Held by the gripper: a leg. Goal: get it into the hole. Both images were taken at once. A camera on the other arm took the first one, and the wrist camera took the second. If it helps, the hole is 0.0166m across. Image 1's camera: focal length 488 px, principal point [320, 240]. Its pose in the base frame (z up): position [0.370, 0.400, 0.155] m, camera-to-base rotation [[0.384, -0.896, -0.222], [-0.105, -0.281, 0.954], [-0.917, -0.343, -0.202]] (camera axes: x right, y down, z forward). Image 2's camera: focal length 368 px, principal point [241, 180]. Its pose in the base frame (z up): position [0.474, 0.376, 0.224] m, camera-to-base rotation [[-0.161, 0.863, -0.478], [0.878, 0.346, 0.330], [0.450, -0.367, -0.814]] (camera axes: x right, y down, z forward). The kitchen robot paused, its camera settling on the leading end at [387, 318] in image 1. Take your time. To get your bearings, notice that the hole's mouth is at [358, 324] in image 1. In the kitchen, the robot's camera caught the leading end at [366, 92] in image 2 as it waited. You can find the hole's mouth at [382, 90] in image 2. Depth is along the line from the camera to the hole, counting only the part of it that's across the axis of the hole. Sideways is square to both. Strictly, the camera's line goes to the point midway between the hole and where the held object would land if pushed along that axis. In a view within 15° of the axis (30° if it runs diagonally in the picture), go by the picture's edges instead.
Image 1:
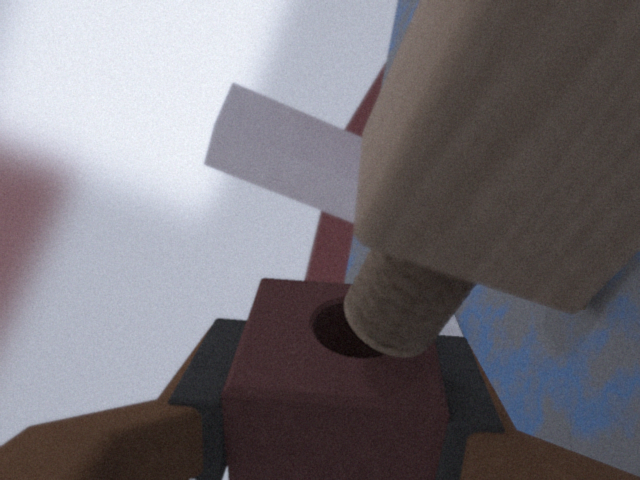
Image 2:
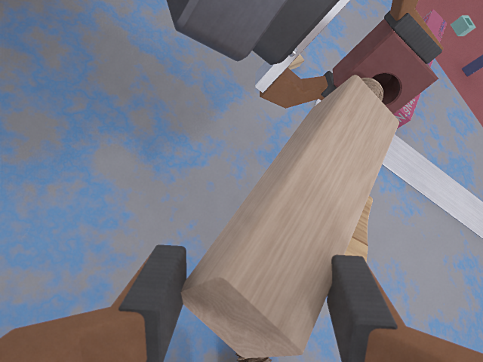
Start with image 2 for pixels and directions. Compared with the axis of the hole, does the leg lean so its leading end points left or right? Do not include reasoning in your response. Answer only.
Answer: right

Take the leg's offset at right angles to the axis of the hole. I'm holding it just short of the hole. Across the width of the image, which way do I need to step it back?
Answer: To the right.

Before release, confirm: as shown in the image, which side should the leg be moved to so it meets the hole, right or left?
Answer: Right

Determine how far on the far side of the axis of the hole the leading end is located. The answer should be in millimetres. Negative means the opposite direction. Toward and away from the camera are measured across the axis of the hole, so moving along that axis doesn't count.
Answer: -5.0

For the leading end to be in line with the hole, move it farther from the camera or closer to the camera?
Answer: farther
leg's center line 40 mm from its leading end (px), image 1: [529, 95]
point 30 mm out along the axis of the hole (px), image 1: [372, 168]
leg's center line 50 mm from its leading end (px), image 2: [333, 150]
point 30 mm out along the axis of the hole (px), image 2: [392, 117]
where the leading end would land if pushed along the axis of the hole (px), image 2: [364, 86]
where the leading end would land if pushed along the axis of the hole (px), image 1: [383, 353]

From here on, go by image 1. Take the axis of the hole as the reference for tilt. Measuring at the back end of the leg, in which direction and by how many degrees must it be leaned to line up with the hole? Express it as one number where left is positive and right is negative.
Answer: +17.8°

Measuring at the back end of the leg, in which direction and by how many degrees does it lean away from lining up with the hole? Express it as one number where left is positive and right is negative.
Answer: -17.8°
